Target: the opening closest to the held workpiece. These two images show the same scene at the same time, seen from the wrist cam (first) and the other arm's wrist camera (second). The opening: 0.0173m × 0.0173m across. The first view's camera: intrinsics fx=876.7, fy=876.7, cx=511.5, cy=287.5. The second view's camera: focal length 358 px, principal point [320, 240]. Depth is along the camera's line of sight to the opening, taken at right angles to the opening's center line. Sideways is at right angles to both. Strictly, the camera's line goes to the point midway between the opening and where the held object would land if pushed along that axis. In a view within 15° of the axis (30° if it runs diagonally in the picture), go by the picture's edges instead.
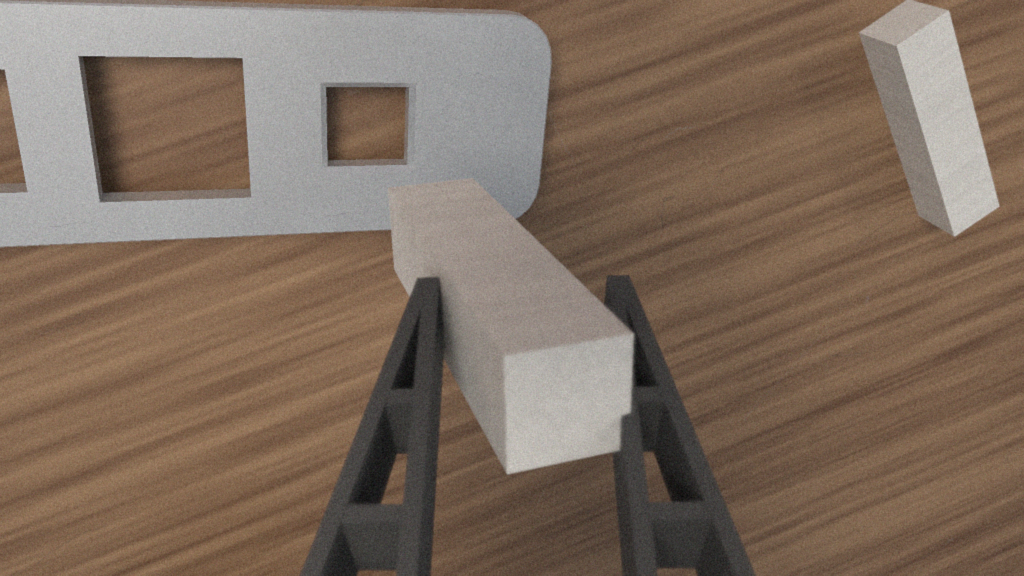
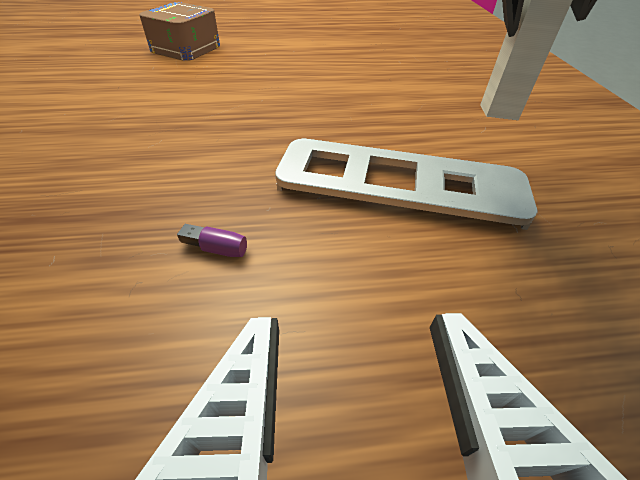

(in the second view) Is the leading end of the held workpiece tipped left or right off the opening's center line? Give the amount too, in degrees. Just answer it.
0.2° left
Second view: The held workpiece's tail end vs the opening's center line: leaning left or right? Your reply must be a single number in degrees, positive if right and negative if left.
0.2
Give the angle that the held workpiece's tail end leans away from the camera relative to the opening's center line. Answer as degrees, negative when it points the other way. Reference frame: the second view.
5.5
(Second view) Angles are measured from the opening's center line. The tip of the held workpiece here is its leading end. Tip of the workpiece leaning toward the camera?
Yes
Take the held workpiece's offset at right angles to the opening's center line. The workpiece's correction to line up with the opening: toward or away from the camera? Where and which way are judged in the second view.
Away
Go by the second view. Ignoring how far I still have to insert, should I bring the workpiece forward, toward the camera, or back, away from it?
I should bring it back.
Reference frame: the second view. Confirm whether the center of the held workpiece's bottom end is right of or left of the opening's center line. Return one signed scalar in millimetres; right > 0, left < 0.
5.2
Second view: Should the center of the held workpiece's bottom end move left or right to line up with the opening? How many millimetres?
5.2 mm left
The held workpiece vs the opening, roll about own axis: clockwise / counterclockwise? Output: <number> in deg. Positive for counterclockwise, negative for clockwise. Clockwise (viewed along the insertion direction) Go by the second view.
4.3
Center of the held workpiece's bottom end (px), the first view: [433, 223]
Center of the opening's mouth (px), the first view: [368, 128]
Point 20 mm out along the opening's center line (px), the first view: [383, 160]
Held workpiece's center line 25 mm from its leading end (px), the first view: [473, 276]
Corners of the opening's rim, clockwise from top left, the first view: [326, 88], [410, 88], [408, 166], [328, 168]
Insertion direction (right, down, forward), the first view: [-0.28, -0.46, 0.84]
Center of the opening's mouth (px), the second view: [460, 182]
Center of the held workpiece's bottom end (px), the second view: [498, 112]
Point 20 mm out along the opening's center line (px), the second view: [471, 152]
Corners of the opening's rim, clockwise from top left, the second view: [444, 171], [474, 175], [476, 193], [445, 189]
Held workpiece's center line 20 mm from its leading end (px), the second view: [516, 68]
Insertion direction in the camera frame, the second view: [-0.02, 0.69, 0.72]
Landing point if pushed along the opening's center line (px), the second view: [468, 186]
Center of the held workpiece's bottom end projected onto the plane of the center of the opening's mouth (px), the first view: [390, 141]
